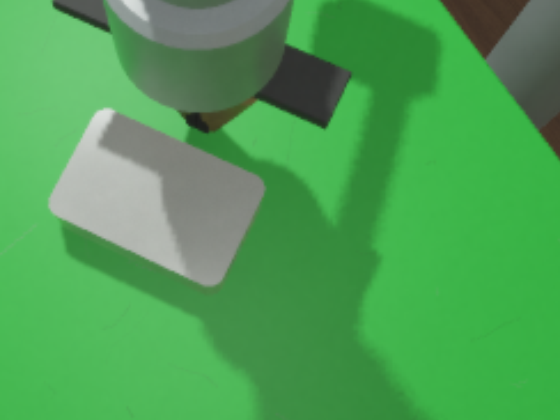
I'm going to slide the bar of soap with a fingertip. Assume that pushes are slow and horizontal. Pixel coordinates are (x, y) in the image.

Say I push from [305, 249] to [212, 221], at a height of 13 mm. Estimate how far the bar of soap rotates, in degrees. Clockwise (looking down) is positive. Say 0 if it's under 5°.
0
